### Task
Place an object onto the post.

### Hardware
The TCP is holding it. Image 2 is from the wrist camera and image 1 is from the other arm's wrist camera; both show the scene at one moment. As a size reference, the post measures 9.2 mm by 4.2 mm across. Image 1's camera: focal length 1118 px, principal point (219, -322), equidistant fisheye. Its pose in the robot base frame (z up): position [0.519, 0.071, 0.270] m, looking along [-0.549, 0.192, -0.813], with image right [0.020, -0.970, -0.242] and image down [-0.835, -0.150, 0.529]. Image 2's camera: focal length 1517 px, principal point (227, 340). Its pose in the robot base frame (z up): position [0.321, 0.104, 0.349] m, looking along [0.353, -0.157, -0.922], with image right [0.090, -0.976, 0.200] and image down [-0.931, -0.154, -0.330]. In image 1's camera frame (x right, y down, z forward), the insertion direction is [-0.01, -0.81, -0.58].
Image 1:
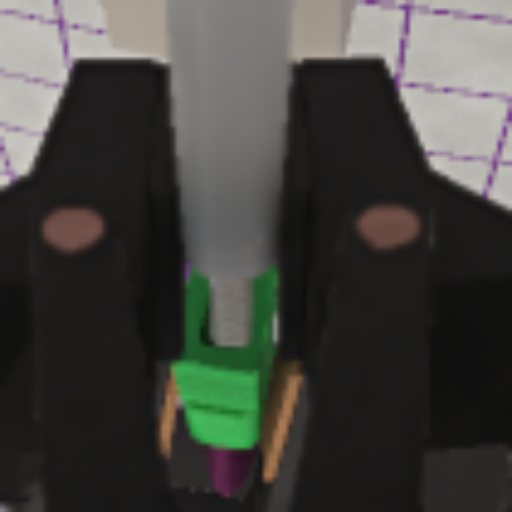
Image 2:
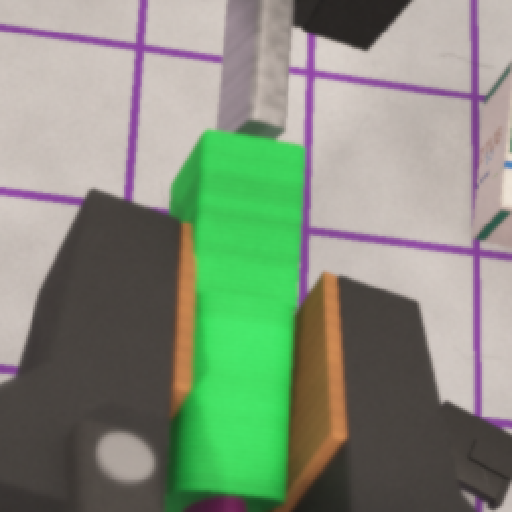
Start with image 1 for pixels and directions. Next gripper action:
Roll the object 11° clockwise, as seen from its rear end. Shift the object 0.7 mm right and 1.0 mm toward the camera. Then guide it straight on.

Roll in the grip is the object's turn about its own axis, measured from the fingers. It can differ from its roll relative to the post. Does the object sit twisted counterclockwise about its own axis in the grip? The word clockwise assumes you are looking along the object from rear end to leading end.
Yes
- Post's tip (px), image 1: (231, 311)
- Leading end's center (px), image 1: (225, 311)
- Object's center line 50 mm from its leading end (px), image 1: (234, 419)
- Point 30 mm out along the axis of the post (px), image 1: (231, 387)
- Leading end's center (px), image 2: (236, 165)
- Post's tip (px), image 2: (248, 140)
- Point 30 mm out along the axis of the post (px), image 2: (225, 427)
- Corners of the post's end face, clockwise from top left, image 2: (211, 151), (250, 118), (288, 129), (247, 161)
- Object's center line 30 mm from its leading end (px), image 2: (216, 456)
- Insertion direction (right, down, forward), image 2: [0.08, -0.95, 0.31]
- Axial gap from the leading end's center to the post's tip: 2.6 mm
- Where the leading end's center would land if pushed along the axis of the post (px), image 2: (238, 142)
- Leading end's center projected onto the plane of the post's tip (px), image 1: (225, 304)
